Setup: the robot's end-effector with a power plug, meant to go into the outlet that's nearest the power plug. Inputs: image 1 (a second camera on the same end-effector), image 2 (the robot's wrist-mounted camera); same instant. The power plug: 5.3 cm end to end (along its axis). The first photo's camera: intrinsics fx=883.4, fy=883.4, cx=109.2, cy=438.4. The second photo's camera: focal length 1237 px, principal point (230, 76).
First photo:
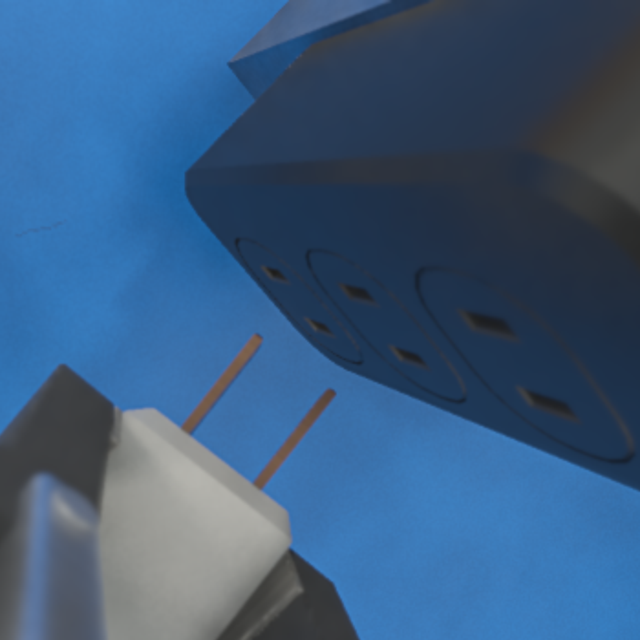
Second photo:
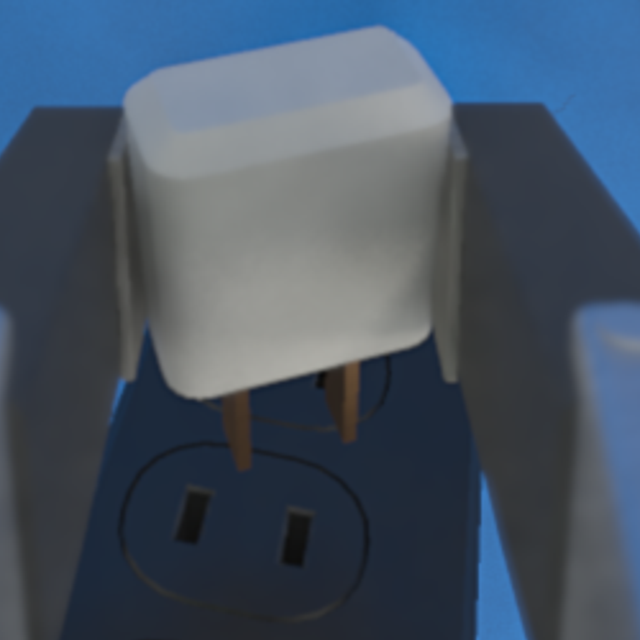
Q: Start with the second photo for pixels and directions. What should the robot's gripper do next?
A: Tilt the power plug's rear end 5° to the right and 6° further from the camera, pivoting on its leading end. Twist it 28° clockwise, as seen from its rear end. Shift the power plug 4.0 mm to the left and 3.6 mm nearer to the camera. Then slide it straight in.
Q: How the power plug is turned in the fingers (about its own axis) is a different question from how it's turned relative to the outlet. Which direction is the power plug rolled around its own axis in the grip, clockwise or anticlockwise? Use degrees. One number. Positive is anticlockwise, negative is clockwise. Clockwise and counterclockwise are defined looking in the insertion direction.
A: 18
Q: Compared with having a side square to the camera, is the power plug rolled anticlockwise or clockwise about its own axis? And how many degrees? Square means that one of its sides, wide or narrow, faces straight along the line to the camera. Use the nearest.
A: 18° anticlockwise
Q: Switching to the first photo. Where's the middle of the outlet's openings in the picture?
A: (384, 326)
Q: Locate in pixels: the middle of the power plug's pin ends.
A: (293, 366)
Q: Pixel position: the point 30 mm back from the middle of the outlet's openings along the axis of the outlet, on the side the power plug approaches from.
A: (231, 478)
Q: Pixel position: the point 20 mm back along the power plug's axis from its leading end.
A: (207, 475)
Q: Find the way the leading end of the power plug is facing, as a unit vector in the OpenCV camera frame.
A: [0.62, -0.78, 0.04]
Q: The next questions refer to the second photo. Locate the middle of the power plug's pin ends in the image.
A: (289, 435)
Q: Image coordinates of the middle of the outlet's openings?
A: (244, 525)
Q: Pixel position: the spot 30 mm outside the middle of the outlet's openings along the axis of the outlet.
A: (264, 340)
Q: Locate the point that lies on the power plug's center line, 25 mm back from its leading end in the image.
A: (287, 286)
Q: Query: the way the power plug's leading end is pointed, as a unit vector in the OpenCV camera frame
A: [0.03, 0.80, 0.60]
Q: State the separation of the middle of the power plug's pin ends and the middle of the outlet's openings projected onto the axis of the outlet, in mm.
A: 12.3
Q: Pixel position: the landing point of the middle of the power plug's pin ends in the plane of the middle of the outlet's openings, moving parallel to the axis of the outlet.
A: (280, 506)
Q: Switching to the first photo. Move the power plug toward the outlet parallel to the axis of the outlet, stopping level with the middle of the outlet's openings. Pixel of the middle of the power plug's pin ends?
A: (355, 304)
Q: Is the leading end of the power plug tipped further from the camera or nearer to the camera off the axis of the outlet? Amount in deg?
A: 4° further
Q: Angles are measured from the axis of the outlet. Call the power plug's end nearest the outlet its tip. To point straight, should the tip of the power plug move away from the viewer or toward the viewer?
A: toward
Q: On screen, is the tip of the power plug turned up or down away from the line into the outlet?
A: up
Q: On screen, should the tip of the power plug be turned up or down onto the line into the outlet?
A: down
